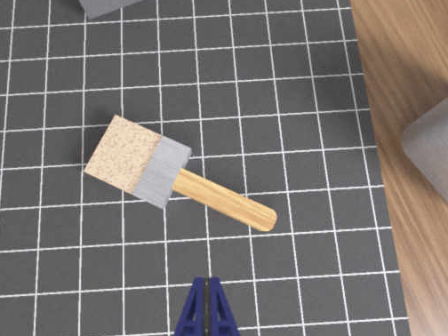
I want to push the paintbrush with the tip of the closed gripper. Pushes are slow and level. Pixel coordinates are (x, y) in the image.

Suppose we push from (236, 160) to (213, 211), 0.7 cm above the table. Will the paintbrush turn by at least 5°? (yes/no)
yes
